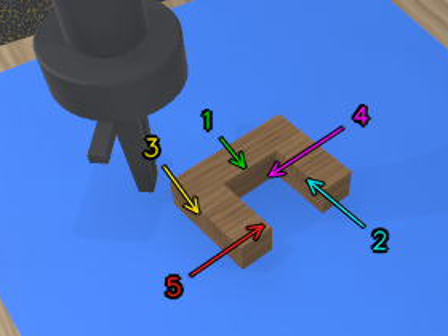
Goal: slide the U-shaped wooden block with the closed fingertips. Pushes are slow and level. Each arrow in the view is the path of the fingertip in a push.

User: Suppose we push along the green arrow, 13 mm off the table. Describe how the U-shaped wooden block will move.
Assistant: It slides along with almost no turn.

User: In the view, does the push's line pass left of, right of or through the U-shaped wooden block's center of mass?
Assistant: Through it

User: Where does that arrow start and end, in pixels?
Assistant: From (221, 138) to (243, 166)
